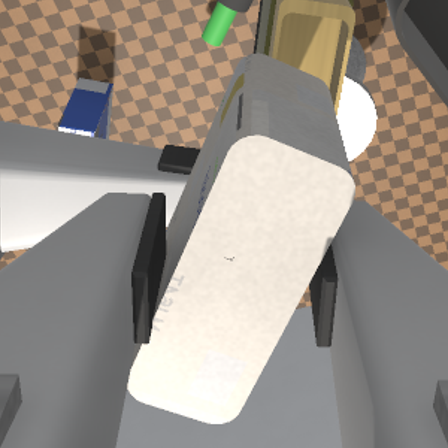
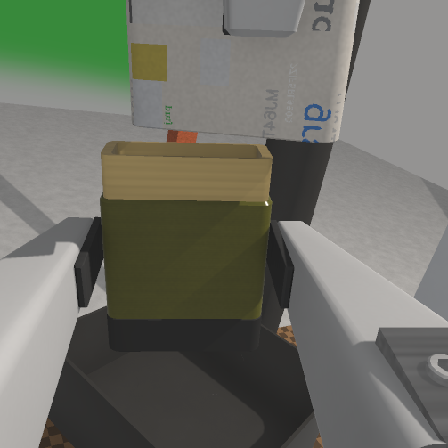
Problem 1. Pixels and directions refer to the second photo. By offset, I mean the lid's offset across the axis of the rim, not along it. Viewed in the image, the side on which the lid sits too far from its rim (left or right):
Right
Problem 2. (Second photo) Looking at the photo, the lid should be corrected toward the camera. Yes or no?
No
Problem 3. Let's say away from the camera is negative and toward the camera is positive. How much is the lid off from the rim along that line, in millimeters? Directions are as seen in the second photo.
+8.2 mm
